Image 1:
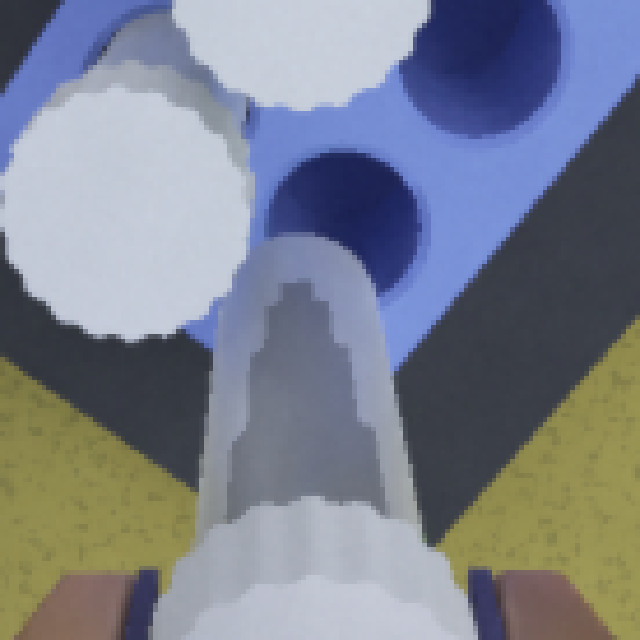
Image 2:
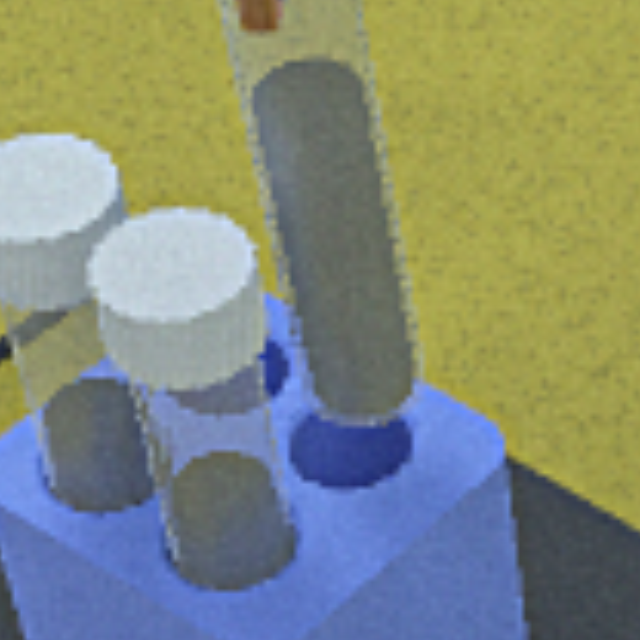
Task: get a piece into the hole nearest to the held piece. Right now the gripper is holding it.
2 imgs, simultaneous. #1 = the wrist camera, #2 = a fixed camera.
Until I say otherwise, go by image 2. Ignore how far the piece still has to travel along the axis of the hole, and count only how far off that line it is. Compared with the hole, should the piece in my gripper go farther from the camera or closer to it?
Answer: It should go farther from the camera.
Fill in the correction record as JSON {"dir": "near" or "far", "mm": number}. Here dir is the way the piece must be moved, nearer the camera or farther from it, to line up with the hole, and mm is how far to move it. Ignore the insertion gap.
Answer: {"dir": "far", "mm": 6.4}
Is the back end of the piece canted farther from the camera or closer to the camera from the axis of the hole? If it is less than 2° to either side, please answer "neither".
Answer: neither
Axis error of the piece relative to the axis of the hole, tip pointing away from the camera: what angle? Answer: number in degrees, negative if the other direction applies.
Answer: -1
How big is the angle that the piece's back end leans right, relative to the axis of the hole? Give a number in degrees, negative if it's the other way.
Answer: -1
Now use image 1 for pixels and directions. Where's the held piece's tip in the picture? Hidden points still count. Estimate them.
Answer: (298, 310)
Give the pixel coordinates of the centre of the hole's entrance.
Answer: (343, 232)
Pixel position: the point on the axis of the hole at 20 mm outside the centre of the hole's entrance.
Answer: (345, 277)
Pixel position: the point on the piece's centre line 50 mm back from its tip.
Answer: (304, 456)
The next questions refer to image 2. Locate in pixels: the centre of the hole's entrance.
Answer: (349, 439)
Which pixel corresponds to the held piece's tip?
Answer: (365, 388)
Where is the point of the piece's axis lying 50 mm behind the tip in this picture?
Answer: (315, 133)
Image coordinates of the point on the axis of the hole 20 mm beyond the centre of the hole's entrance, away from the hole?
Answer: (334, 348)
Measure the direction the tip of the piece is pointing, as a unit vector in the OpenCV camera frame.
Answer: [0.02, 0.62, 0.78]
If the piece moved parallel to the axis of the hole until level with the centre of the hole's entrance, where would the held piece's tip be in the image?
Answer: (378, 464)
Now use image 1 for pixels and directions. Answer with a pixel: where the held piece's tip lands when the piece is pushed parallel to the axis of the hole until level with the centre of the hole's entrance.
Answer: (299, 271)
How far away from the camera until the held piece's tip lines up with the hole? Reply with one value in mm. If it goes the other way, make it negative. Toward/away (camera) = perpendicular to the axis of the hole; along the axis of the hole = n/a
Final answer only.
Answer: -4.9
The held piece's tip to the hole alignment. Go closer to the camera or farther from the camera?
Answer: Closer
